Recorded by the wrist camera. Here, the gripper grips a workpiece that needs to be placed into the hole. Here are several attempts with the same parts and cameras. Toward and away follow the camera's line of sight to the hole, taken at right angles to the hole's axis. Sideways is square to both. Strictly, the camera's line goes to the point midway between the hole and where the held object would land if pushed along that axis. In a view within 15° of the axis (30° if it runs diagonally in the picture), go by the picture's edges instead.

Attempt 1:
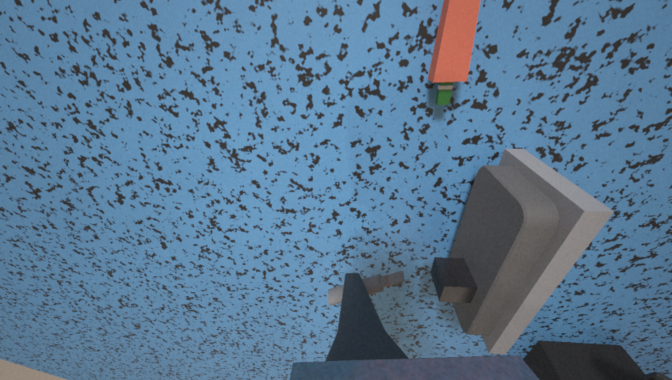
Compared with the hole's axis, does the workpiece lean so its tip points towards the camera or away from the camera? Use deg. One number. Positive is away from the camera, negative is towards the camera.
-26
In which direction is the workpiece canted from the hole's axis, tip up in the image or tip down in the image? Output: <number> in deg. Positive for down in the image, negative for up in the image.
-17
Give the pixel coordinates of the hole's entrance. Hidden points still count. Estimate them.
[436, 278]
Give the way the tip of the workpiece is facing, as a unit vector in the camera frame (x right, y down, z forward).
[0.84, -0.41, -0.36]

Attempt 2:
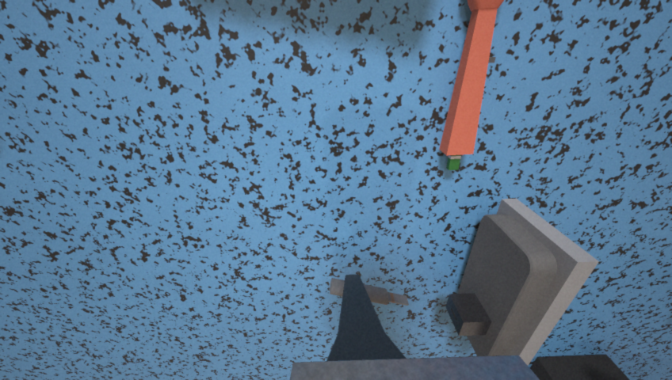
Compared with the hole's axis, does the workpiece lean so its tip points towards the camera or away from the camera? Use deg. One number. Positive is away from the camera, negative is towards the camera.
12
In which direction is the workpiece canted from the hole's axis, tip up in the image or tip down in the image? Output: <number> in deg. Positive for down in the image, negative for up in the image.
11
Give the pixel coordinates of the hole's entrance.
[453, 314]
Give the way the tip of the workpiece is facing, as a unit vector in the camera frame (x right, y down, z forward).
[0.97, 0.23, 0.09]

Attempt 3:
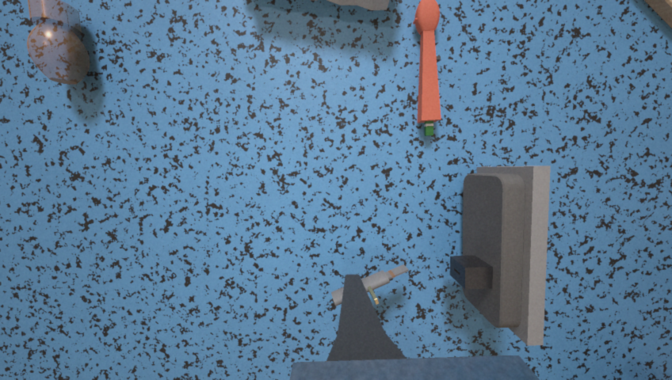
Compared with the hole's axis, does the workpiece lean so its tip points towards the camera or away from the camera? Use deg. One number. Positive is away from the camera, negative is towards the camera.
1
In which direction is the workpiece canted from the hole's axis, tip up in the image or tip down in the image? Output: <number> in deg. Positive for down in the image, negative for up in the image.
-20
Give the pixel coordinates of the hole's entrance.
[457, 271]
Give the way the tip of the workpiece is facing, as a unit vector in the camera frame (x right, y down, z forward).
[0.93, -0.35, 0.11]

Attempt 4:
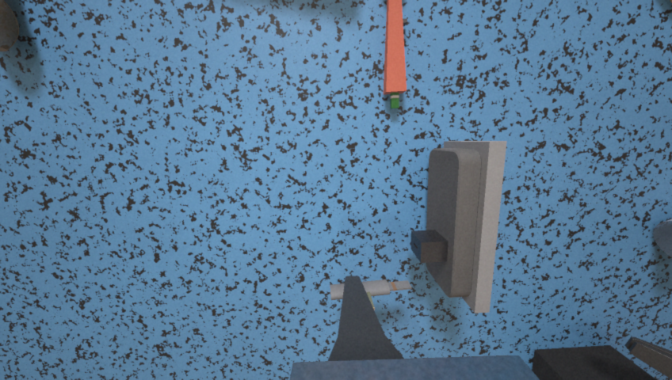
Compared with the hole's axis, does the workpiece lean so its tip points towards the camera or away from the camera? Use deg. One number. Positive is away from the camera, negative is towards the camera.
2
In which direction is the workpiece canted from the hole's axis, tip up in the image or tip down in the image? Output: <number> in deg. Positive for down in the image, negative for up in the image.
-2
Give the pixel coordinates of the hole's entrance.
[415, 246]
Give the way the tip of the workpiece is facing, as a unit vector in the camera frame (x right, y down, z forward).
[1.00, -0.08, 0.05]

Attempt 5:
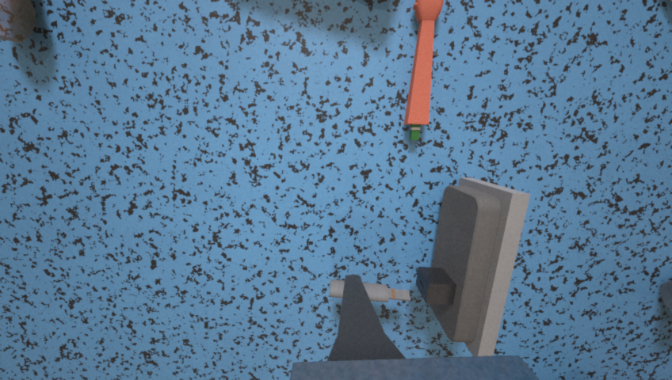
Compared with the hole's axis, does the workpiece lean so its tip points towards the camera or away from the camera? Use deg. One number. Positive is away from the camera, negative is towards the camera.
2
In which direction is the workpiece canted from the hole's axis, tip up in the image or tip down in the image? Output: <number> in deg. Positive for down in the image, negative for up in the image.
3
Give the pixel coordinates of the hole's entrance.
[421, 284]
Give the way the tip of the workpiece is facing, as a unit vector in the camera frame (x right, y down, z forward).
[0.99, 0.11, 0.03]

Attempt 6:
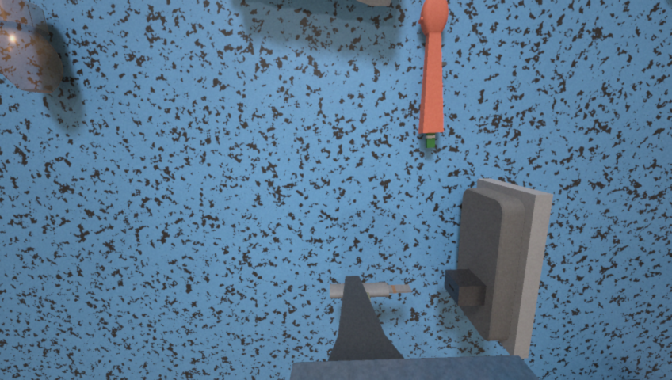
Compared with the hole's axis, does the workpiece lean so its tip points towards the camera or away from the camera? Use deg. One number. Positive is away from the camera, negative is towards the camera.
0
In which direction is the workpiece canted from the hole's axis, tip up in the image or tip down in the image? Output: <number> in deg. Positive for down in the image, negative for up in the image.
0
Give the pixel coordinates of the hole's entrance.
[451, 286]
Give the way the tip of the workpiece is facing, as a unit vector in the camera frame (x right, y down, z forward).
[1.00, -0.04, -0.01]

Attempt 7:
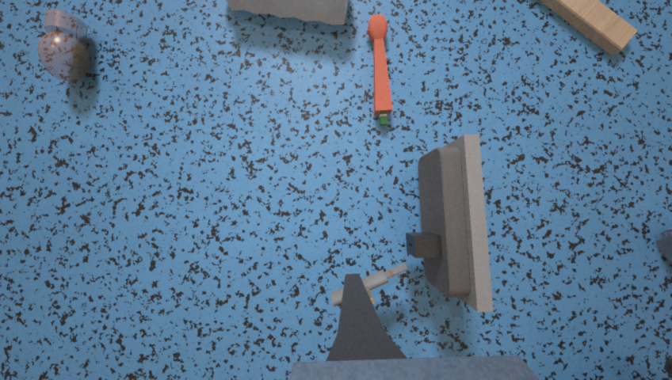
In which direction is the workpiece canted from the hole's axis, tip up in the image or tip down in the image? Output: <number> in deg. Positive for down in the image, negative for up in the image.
-21
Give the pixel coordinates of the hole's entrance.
[410, 244]
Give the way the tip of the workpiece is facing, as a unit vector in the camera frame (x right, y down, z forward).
[0.91, -0.41, 0.01]
